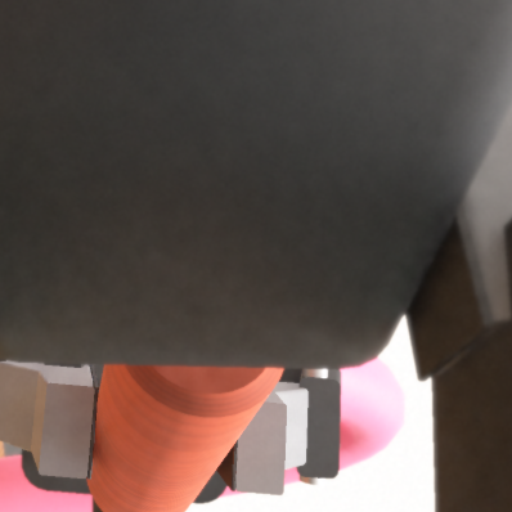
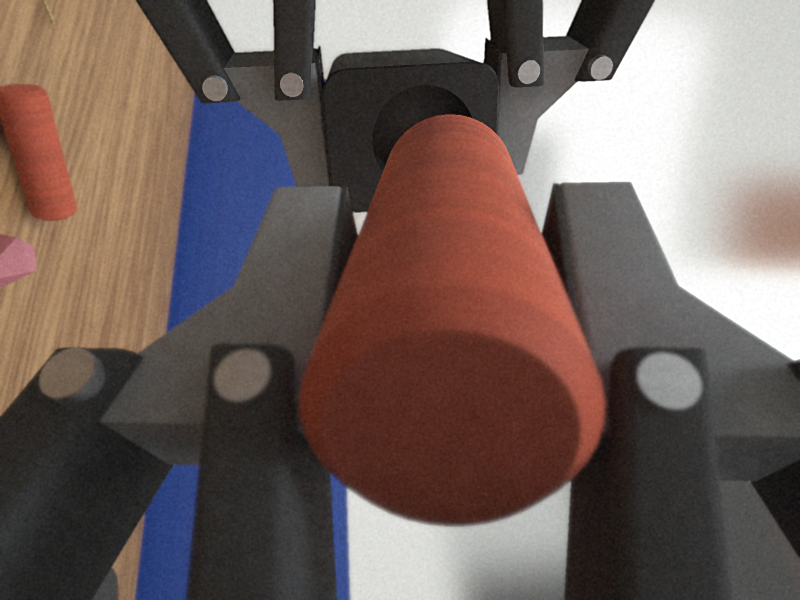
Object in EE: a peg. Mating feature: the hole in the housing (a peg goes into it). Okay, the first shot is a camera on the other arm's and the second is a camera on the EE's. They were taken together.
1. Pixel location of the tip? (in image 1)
x=203, y=321

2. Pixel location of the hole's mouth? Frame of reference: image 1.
x=198, y=218

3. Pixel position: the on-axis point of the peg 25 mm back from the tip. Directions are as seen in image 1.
x=172, y=396

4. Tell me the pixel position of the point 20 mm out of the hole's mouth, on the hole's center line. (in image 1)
x=194, y=316

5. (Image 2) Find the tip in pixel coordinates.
x=448, y=177

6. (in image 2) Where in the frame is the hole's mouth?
x=424, y=140

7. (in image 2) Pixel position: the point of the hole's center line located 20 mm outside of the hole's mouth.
x=438, y=163

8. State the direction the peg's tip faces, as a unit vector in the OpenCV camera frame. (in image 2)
[0.08, -0.48, 0.87]

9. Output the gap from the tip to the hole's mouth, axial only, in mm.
24

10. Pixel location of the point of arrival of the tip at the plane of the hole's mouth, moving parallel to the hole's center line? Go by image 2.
x=429, y=147

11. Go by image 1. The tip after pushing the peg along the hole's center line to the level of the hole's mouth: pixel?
x=209, y=205

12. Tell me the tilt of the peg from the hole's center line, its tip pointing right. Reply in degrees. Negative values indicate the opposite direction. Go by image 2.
9

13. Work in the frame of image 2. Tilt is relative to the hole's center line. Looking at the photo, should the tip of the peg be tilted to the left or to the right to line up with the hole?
To the left.

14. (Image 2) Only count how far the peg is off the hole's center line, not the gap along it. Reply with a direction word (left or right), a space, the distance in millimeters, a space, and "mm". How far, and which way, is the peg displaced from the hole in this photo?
right 1 mm

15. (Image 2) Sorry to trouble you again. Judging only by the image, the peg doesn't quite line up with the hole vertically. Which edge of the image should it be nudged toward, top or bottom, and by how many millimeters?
Top, 1 mm

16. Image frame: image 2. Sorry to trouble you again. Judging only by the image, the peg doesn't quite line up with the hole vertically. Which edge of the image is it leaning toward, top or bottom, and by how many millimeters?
Bottom, 1 mm

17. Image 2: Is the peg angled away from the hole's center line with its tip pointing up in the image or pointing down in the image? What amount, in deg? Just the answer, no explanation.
1° up

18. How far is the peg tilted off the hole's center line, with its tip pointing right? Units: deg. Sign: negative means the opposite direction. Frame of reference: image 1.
9

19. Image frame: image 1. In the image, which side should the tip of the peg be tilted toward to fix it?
Left

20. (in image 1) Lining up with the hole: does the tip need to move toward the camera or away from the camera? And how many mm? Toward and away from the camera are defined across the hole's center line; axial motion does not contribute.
2 mm toward
